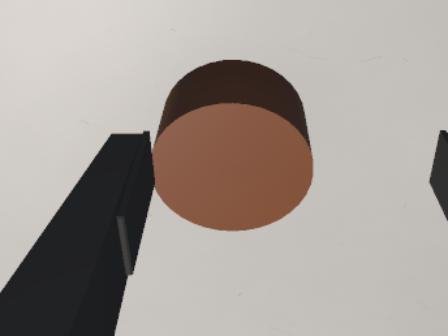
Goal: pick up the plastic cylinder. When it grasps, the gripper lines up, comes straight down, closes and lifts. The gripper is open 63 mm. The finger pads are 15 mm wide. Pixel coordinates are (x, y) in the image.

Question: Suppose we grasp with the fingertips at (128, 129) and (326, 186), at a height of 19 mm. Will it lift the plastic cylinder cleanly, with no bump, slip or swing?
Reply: Yes
